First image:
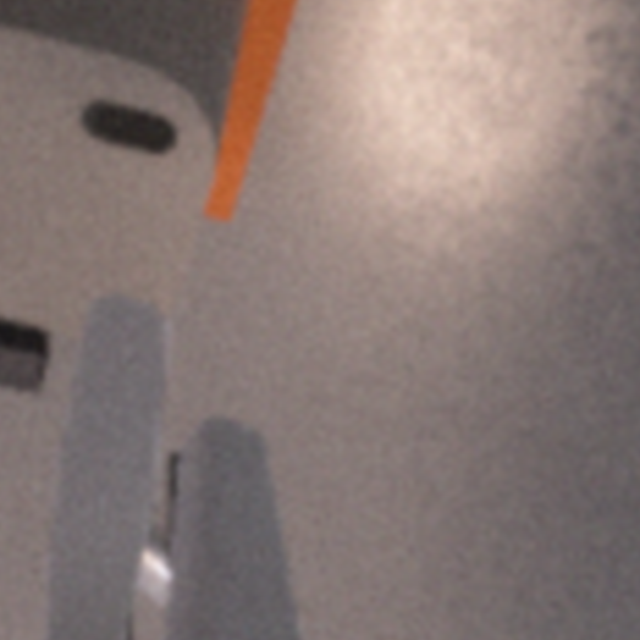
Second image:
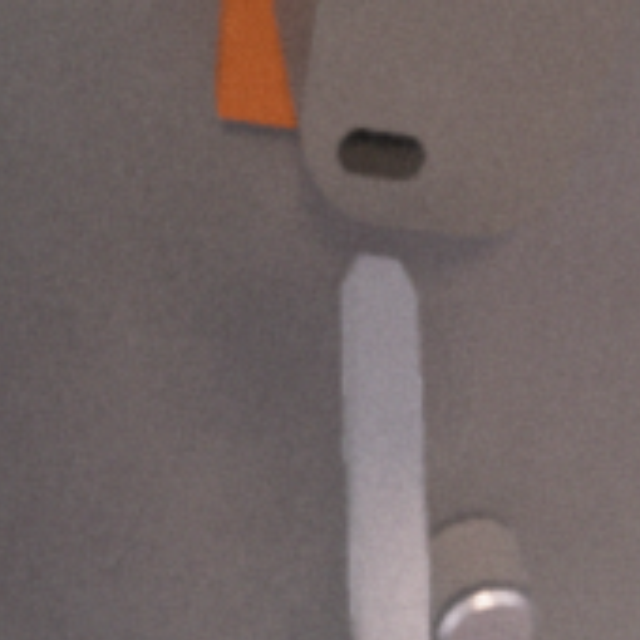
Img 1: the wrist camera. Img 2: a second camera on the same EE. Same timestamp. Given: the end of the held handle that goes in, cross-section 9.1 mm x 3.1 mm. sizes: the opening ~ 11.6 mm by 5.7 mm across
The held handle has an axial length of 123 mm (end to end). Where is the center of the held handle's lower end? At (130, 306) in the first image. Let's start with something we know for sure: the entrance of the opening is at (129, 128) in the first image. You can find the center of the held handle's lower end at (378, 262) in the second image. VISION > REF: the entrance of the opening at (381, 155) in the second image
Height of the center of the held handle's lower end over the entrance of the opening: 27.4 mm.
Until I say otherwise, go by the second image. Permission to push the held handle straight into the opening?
Not yet. Swing the held handle's back end 11° to the right and 19° toward the viewer, pivoting on its leading end. Roll it 3° anticlockwise, as seen from its back end. Move the held handle 3.8 mm to the right and 3.2 mm away from the viewer. Then push it straight in.
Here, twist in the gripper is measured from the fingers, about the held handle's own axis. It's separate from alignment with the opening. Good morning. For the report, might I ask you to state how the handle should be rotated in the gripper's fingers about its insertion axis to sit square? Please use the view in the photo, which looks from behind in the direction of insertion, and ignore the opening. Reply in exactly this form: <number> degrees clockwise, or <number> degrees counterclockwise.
12 degrees clockwise
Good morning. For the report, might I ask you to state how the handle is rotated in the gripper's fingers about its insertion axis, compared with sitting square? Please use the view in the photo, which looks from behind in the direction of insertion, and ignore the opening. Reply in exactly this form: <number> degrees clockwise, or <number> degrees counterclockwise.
12 degrees counterclockwise
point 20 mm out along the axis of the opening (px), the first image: (99, 242)
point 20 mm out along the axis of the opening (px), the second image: (406, 241)
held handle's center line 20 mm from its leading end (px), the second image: (383, 421)
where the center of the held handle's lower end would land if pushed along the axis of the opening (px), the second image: (346, 141)
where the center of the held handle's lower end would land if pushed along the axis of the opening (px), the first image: (167, 145)
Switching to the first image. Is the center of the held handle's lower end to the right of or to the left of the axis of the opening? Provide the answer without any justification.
right
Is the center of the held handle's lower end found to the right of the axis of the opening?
yes
